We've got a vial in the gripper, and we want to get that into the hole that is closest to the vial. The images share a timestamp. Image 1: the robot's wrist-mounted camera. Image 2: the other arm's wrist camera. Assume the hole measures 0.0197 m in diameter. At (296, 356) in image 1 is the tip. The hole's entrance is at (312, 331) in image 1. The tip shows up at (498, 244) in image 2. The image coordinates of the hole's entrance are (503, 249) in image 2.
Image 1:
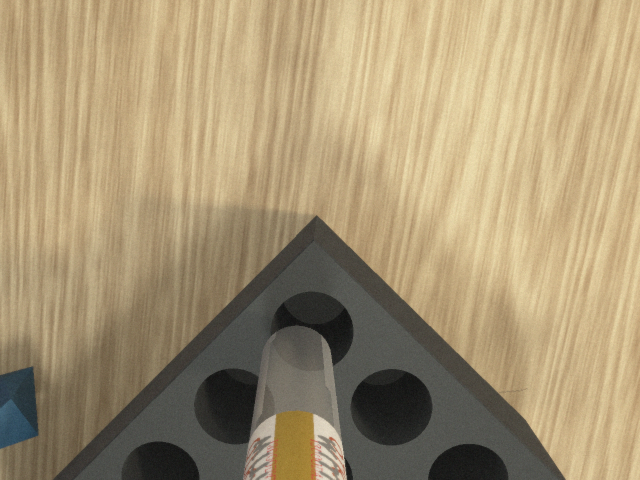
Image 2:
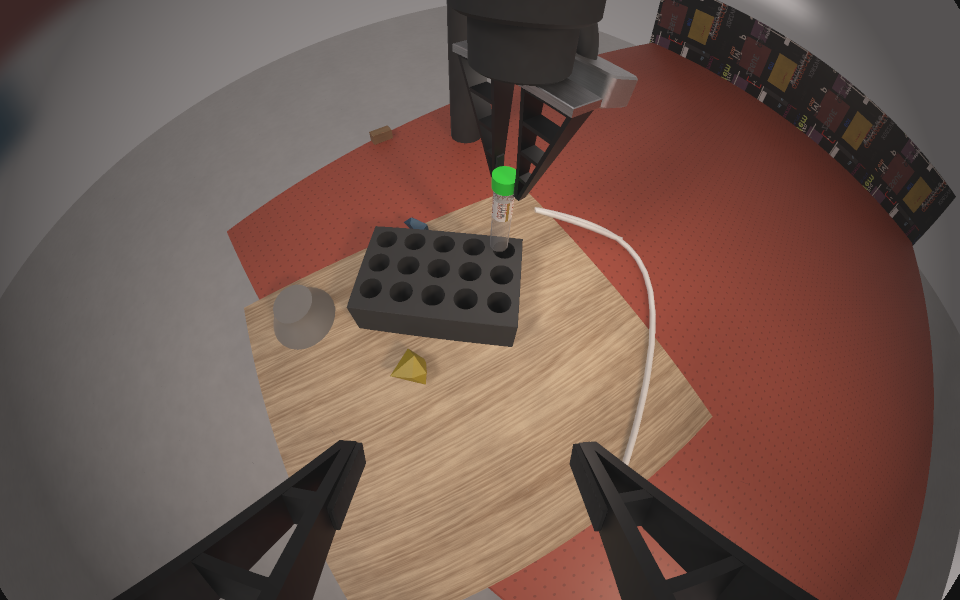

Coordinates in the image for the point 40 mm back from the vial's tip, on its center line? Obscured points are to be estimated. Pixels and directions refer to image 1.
(295, 452)

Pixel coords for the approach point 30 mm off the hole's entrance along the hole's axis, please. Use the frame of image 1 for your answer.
(308, 382)

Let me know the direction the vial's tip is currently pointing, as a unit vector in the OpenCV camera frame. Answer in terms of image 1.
[-0.01, -0.21, 0.98]

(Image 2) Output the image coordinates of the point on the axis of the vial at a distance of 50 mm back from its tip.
(502, 206)

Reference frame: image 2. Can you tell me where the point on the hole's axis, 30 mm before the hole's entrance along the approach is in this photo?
(506, 227)

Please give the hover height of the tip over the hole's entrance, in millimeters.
6.4 mm

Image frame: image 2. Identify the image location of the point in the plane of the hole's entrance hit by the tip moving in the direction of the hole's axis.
(498, 249)

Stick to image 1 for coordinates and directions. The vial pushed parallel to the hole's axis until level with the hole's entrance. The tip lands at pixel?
(298, 347)

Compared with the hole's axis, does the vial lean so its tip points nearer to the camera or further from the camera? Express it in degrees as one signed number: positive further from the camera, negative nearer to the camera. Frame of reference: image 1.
-2.1

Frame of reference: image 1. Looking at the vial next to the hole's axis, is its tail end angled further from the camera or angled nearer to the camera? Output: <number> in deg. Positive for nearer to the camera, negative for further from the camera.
-2.1

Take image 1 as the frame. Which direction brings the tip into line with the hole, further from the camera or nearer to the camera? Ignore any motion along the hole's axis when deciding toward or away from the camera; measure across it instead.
nearer

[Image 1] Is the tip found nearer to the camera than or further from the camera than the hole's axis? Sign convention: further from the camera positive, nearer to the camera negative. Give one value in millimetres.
4.1

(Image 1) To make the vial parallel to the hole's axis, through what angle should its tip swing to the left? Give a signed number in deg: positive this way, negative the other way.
-2.7

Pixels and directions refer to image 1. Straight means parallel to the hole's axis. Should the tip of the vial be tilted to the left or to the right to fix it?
The tip should be tilted to the right.
